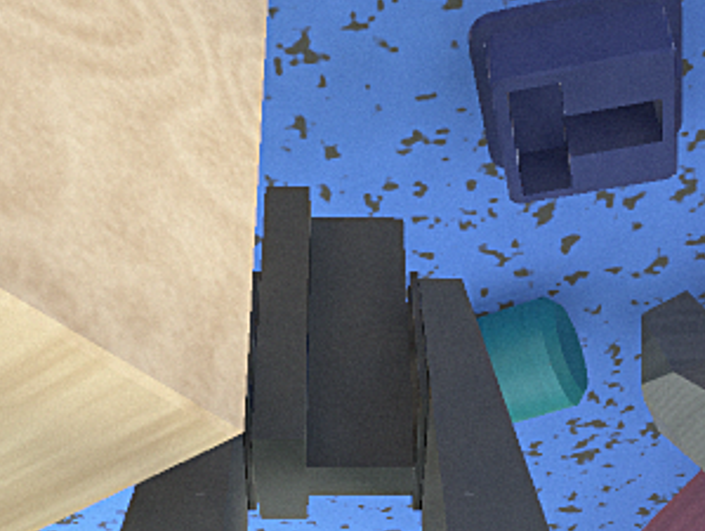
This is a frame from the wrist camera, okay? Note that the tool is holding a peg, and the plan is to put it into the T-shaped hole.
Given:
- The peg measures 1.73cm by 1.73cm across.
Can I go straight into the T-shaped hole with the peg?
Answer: Not yet. Turn the peg 14.1° counterclockwise, as seen from its tail end. Move the peg 32.9 mm right and 5.0 mm towards the camera. Then slide it straight in.

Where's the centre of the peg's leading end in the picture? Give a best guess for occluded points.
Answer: (335, 234)

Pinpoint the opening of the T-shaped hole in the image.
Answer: (587, 133)

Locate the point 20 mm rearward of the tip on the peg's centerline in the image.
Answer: (334, 359)

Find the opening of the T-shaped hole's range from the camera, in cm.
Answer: 15.0 cm

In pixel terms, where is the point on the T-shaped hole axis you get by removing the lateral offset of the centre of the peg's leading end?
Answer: (596, 179)

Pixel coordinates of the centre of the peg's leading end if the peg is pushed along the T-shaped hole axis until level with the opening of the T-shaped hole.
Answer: (335, 189)
